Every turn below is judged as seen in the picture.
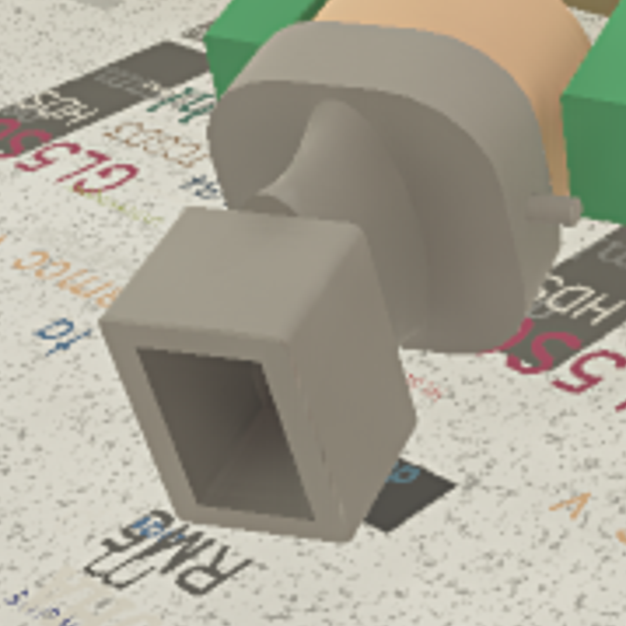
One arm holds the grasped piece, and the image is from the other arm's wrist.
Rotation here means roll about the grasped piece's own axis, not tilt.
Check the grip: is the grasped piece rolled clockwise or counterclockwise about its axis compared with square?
counterclockwise

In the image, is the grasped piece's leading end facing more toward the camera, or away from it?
toward
